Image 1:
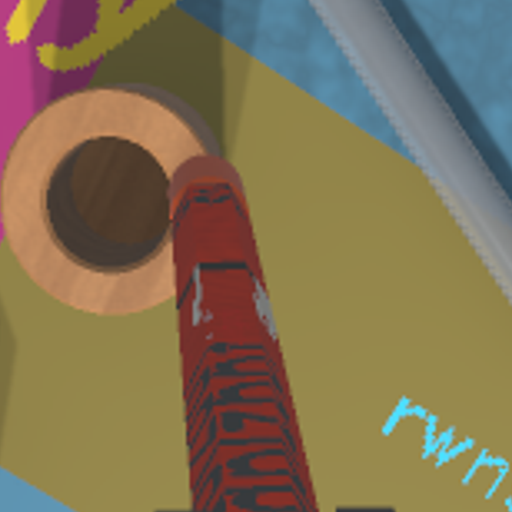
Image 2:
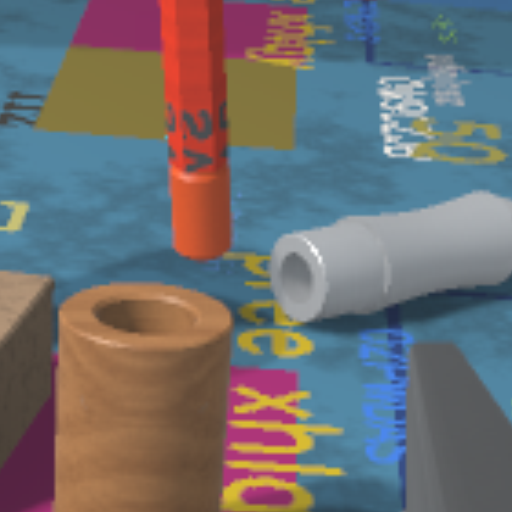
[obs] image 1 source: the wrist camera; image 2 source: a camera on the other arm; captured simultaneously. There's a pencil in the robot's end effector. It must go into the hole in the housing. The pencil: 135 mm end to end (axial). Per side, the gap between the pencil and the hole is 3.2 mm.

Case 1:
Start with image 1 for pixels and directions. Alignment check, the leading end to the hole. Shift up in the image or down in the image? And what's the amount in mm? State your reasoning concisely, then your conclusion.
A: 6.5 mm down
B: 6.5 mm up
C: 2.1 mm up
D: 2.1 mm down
Leading end at (205, 191), hole at (109, 203)
Gap along the axis ≈ 13.4 mm
Pushed straight in, it lands at (209, 183)
Its miss has a component of 19.1 px up in the image
Scale that way ≈ 9.05 px/mm
Offset = 19.1 / 9.05 = 2.1 mm
So: D
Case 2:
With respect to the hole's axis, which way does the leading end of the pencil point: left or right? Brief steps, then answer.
Leading end at (205, 191)
50 mm back along its center line: (225, 316)
If it were straight, that would be at (189, 228)
The difference has a component of 33.9 px right
At about 11.8 px/mm, that's 33.9 / 11.8 = 2.9 mm
Its rear end leans asin(2.9 / 50) = 3° that way, so its leading end points left
So: left
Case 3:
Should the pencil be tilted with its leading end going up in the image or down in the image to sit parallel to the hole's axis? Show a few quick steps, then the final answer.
Leading end at (205, 191)
50 mm back along its center line: (225, 316)
If it were straight, that would be at (189, 228)
The difference has a component of 88.4 px down in the image
At about 12.11 px/mm, that's 88.4 / 12.11 = 7.3 mm
Its rear end leans asin(7.3 / 50) = 8° that way, so its leading end points up in the image
So: down
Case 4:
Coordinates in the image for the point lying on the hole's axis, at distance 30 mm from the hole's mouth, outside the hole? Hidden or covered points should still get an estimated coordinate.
(87, 223)
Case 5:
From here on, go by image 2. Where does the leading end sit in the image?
(203, 250)
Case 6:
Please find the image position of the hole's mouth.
(147, 313)
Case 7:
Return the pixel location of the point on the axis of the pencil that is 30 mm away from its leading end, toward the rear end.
(193, 45)
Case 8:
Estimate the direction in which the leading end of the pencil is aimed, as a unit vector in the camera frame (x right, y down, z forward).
[0.01, 0.84, 0.55]
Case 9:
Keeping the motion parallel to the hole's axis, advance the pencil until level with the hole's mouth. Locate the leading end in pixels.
(198, 340)
